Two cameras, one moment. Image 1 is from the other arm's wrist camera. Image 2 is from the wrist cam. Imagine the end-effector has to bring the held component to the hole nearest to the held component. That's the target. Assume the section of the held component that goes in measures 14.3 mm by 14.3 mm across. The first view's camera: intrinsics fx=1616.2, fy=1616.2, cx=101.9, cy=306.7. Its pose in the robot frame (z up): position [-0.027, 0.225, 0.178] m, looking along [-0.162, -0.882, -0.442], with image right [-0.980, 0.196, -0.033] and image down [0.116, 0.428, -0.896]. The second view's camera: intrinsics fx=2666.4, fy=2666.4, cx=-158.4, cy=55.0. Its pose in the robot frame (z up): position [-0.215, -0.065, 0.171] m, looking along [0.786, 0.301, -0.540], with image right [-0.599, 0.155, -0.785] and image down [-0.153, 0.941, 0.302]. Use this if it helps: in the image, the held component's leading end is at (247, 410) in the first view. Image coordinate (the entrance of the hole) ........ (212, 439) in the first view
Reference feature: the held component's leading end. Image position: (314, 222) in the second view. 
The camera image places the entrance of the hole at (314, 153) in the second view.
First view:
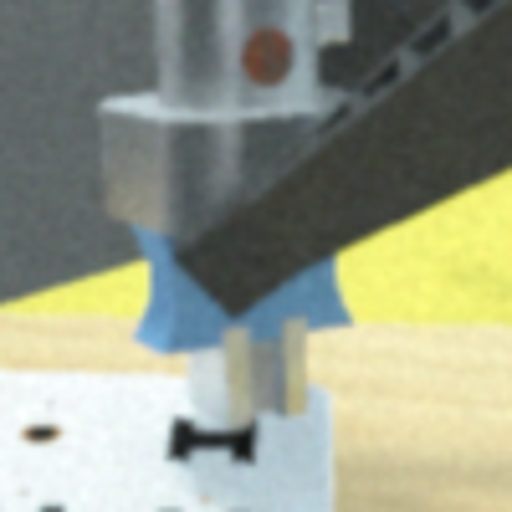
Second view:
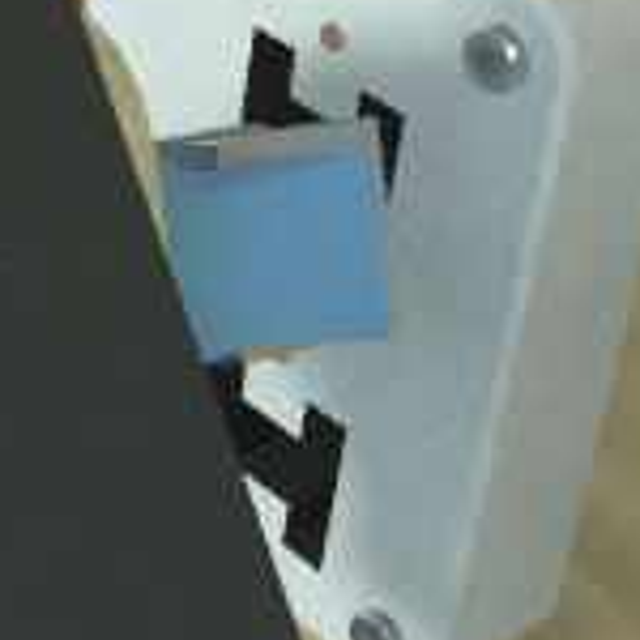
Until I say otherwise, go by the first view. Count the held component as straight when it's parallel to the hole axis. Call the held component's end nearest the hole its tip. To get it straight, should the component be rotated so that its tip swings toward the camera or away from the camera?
Away from the camera
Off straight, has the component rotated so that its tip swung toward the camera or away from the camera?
Toward the camera
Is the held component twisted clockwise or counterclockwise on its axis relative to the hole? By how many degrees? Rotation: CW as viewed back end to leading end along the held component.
Counterclockwise, 31°
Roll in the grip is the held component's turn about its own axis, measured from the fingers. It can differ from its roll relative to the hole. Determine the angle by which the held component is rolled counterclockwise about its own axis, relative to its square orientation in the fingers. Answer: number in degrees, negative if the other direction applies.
31
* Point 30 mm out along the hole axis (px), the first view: (211, 272)
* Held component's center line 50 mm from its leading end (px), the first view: (238, 99)
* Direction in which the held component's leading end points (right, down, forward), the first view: [0.05, 0.97, 0.24]
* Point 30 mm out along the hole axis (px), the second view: (2, 299)
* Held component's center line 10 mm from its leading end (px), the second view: (214, 242)
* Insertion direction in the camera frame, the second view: [0.79, -0.30, 0.54]
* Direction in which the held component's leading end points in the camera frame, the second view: [0.78, -0.10, 0.61]
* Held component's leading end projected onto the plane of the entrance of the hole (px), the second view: (370, 194)
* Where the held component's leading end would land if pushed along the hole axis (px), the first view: (246, 441)
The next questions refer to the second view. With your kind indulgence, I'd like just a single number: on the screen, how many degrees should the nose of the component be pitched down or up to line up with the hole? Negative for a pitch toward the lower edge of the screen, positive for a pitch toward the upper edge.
+10°
